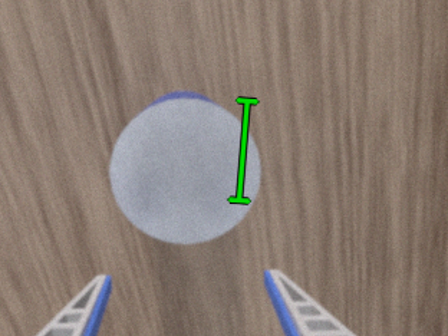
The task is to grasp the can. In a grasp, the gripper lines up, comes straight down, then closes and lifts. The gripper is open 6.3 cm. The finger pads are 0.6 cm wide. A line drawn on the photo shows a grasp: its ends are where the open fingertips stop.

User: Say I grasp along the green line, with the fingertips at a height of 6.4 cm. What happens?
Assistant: It slips out as the fingers close.
